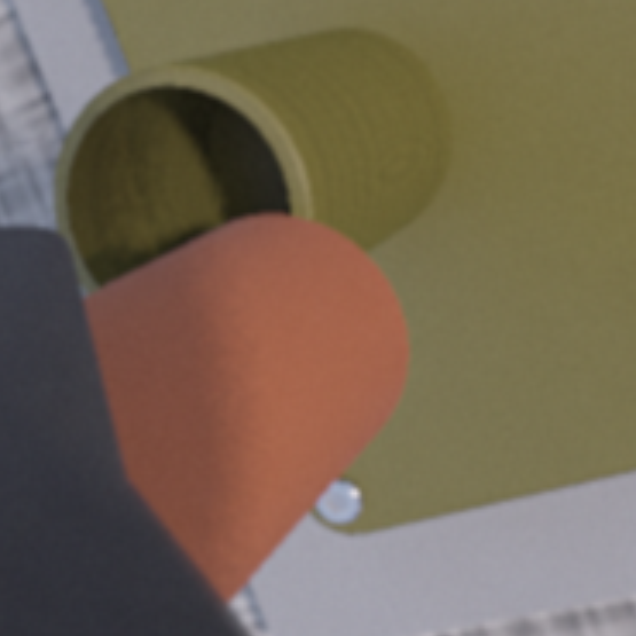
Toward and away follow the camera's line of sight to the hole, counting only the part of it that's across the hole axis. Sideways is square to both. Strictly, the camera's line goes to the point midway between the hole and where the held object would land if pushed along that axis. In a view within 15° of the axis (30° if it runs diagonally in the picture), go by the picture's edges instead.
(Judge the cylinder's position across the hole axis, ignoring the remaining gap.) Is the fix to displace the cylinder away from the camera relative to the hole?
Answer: Yes

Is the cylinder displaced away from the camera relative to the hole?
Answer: No

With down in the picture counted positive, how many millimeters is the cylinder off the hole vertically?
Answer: 14 mm

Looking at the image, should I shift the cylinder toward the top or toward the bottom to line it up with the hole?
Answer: Shift it toward the top of the image.
